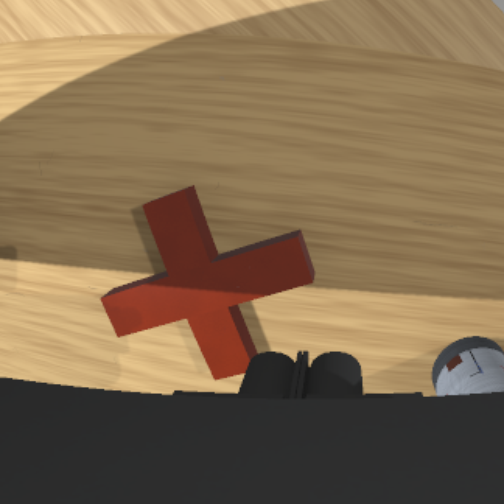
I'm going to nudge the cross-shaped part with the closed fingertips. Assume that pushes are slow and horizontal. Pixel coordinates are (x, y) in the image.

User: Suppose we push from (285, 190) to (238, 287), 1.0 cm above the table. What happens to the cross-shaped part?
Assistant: It slides, and turns clockwise by about 20° (seen from above).
